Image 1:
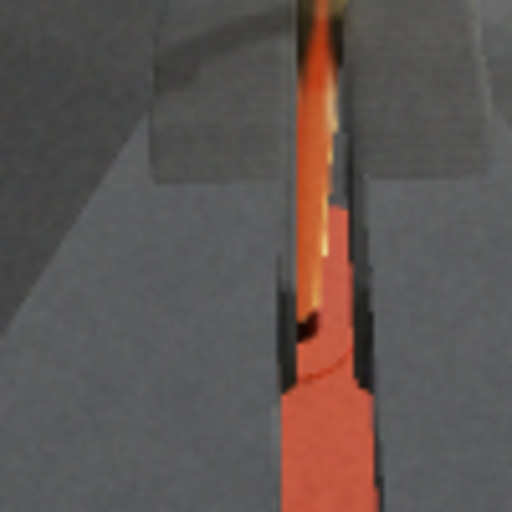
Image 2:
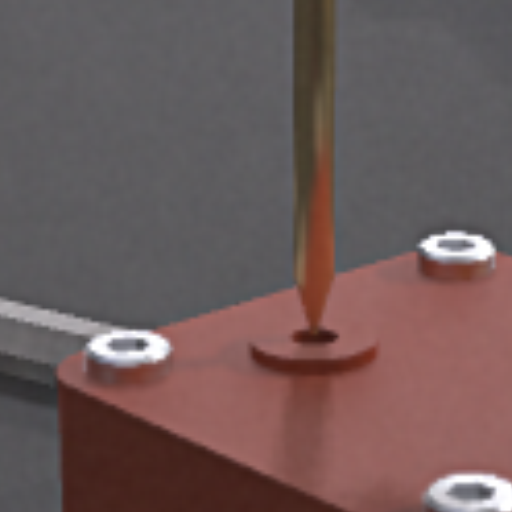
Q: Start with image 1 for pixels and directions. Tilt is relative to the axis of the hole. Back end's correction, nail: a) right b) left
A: b
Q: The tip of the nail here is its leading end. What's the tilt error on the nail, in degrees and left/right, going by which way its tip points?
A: 3° left
